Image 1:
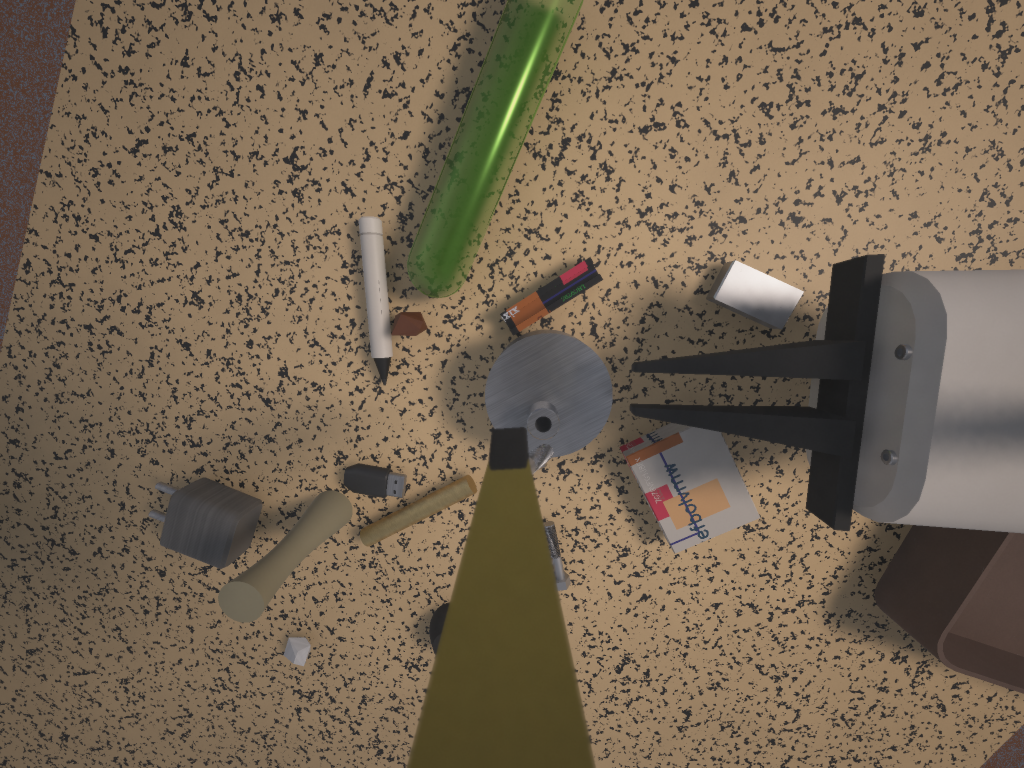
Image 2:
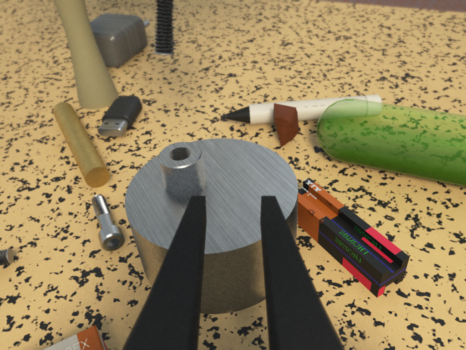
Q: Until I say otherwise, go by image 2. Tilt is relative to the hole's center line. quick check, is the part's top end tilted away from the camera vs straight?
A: yes
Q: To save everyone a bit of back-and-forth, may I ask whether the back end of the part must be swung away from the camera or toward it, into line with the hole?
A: Toward
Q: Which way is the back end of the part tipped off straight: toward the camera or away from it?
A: The back end is tipped away from the camera.
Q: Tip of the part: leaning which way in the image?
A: Left
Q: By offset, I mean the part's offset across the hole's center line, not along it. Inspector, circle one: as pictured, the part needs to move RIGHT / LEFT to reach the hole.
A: Left
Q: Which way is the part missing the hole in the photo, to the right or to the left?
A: It's missing it to the right.
